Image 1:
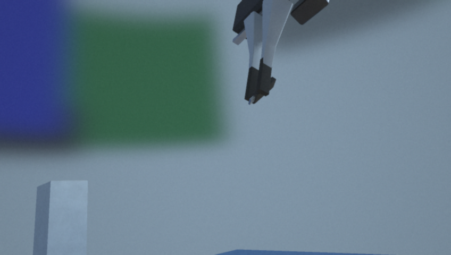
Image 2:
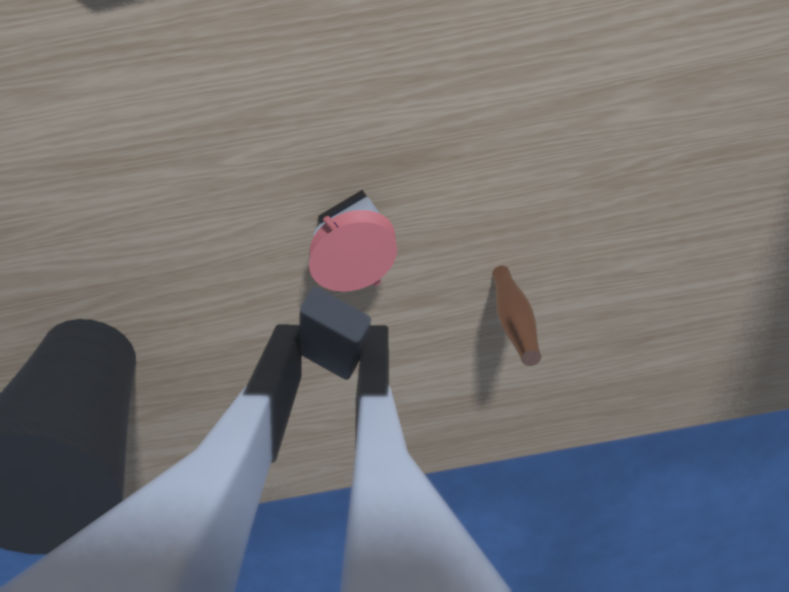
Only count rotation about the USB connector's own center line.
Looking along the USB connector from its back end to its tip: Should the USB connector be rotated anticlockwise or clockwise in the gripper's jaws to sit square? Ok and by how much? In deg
28° anticlockwise
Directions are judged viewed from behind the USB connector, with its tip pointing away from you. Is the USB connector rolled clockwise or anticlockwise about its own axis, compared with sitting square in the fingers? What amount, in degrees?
28° clockwise
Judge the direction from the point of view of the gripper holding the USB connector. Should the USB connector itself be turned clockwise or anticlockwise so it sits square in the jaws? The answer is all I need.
anticlockwise
